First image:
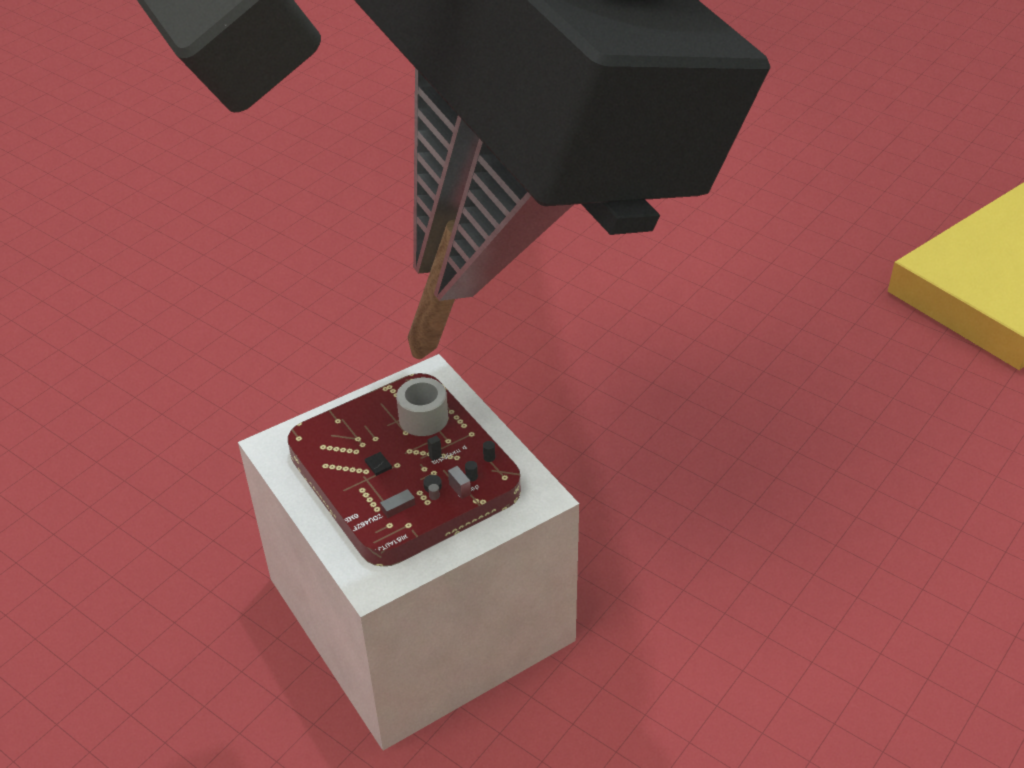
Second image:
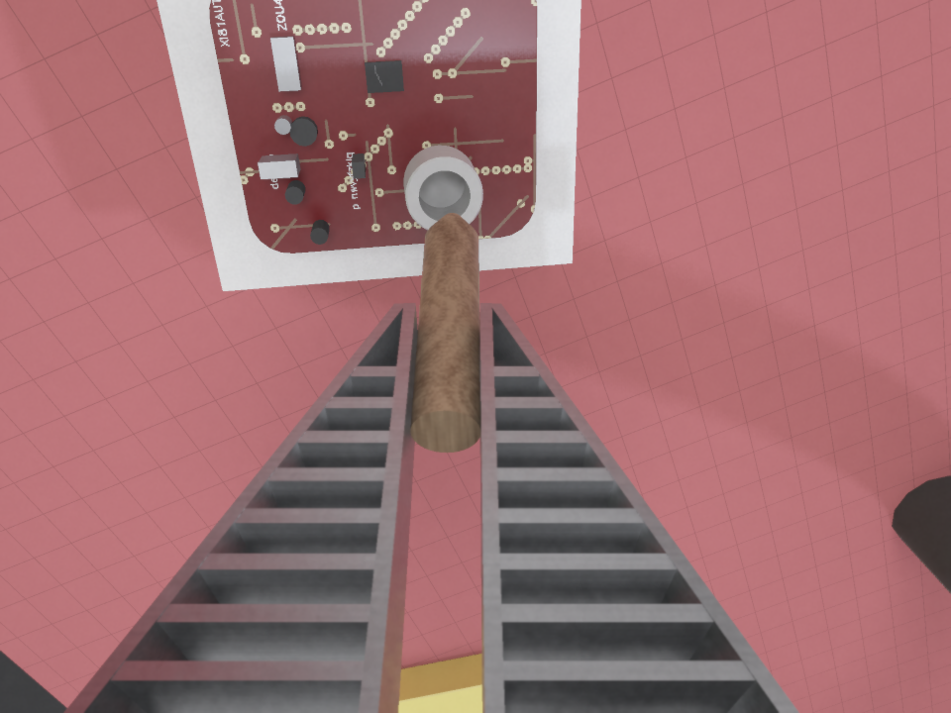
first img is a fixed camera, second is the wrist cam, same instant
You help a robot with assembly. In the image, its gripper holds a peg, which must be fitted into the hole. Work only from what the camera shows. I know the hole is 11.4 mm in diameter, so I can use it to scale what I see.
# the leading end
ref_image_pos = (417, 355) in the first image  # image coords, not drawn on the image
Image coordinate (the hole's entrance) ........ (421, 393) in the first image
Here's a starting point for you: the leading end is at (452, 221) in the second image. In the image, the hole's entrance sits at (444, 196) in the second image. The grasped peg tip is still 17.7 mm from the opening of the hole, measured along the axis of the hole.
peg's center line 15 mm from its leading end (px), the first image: (430, 320)
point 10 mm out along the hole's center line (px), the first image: (419, 372)
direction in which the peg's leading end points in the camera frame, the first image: [-0.31, 0.74, 0.60]
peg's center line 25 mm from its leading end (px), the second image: (449, 309)
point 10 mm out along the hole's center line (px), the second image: (448, 210)
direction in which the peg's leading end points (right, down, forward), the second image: [0.00, -0.73, 0.68]
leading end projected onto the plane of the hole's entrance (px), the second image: (444, 196)
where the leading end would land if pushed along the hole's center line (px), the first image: (421, 393)

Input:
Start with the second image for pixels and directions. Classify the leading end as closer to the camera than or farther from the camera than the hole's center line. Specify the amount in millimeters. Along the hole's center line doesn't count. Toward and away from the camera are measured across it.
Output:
0 mm

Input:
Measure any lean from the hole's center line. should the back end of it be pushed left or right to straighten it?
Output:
right

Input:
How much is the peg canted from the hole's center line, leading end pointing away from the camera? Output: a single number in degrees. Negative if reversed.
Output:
-16

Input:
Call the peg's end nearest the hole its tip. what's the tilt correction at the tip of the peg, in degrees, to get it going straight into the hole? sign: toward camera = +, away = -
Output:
-16°

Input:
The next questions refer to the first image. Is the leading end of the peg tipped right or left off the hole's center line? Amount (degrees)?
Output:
20 degrees left

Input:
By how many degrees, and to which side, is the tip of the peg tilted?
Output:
20° to the left
